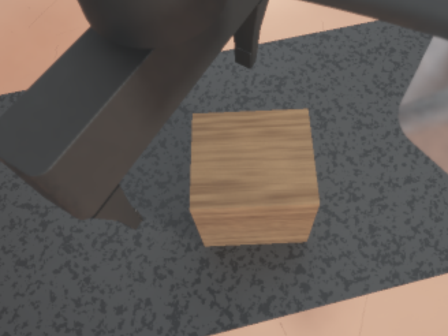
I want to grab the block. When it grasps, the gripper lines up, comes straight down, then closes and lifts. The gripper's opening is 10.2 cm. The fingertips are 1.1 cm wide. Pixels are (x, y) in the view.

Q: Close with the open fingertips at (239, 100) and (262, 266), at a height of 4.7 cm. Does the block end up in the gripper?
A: Yes.
